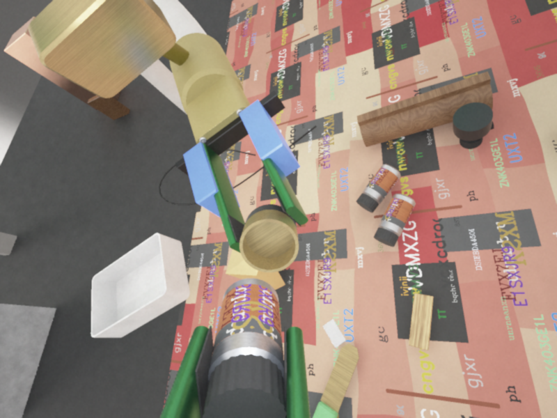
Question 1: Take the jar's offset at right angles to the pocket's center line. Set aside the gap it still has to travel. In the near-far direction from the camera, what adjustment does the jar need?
Move it nearer the camera.
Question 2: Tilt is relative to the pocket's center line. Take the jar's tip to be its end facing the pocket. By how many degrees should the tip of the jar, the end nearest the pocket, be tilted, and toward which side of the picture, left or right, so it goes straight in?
4° to the right
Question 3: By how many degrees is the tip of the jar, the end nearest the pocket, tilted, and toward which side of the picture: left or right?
4° to the left
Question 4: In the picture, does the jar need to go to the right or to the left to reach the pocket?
It needs to go to the right.
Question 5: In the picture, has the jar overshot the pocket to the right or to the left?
It has overshot to the left.
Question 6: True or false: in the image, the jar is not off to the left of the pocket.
False
